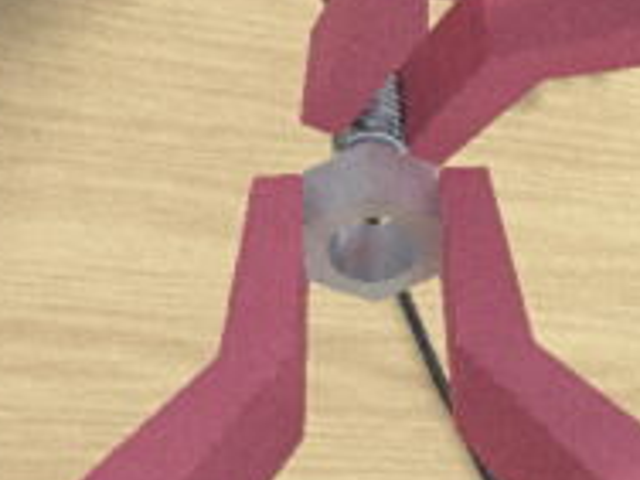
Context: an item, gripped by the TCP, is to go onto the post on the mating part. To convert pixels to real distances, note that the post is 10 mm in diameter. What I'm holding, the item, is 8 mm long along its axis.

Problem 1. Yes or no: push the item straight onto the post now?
Yes. It's lined up and straight, so slide it straight on.
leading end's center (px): (371, 193)
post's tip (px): (369, 161)
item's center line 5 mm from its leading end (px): (372, 226)
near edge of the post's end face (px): (368, 134)
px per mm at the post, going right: 7.9
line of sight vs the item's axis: 48 deg
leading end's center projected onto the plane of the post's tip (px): (370, 161)
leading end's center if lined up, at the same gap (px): (370, 194)
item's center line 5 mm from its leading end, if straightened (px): (372, 226)
